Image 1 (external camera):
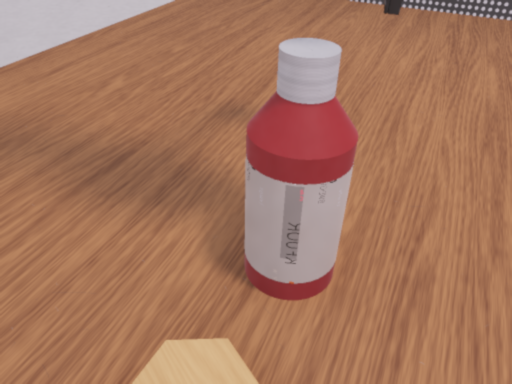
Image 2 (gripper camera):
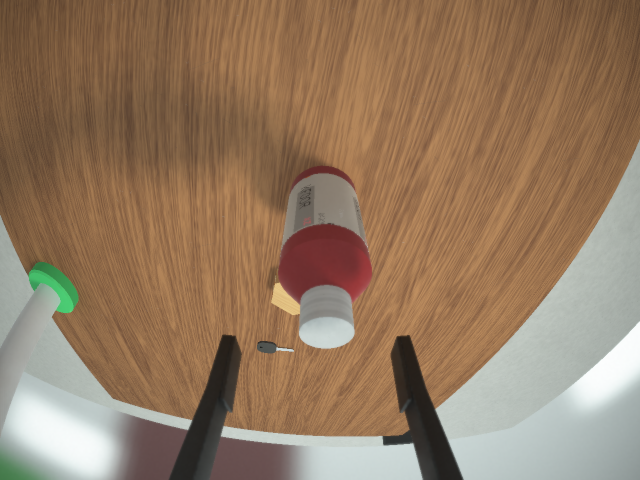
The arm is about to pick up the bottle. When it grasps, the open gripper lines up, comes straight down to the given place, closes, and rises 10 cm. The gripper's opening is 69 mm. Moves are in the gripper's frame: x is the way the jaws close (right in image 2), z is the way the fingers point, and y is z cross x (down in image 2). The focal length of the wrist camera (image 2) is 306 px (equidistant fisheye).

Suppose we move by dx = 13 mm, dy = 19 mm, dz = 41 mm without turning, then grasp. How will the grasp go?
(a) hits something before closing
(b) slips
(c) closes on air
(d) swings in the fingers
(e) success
e

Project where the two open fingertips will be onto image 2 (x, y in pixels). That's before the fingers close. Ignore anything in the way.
(279, 303) and (397, 302)

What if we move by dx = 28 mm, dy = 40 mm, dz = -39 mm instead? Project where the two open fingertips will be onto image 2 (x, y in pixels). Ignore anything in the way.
(302, 453) and (439, 443)

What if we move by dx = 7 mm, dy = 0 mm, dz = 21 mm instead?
(260, 310) and (400, 310)

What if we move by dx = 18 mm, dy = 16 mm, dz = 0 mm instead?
(282, 363) and (421, 360)

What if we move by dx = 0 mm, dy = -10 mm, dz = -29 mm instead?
(222, 393) and (409, 394)

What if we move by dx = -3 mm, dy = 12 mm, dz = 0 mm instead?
(236, 358) and (381, 359)

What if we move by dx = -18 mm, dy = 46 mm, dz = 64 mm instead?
(241, 303) and (340, 304)

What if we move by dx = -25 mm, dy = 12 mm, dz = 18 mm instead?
(203, 326) and (334, 330)

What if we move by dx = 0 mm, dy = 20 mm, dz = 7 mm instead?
(248, 355) and (383, 355)
